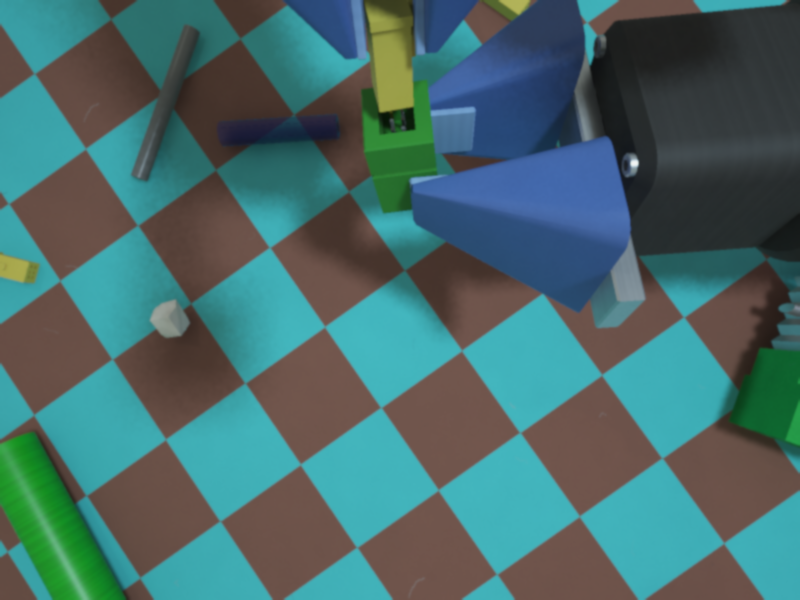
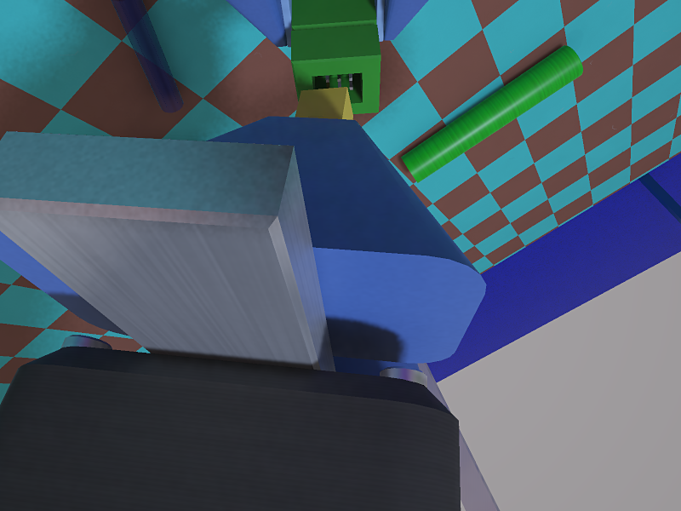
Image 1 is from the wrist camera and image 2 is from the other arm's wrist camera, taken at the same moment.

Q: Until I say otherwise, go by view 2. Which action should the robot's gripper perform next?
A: Tilt the held connector's rear end 8.8° right and 4.8° to the far side, pivoting on its tip. Turn it 8.1° clockwise, as seen from its rear end. Move the held connector 2 mm right. Then guide it straight in.
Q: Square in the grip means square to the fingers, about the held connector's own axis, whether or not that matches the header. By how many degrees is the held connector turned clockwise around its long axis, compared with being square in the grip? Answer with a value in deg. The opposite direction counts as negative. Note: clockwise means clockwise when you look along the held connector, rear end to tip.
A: -8.1
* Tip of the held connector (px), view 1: [392, 95]
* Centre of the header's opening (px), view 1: [396, 113]
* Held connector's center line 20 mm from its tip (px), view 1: [386, 8]
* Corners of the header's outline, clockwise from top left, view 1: [377, 98], [412, 93], [415, 129], [379, 135]
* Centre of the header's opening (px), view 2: [338, 90]
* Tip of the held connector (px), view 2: [328, 102]
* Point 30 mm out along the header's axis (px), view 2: [344, 208]
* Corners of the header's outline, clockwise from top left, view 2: [311, 76], [362, 72], [362, 102], [315, 105]
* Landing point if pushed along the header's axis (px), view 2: [327, 91]
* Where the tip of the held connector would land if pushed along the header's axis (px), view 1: [394, 105]
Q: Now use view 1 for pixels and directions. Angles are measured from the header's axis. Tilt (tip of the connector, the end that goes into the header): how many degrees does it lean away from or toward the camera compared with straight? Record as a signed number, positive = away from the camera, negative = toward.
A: -8.2°
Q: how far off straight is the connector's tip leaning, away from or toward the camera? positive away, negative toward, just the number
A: -8.2°
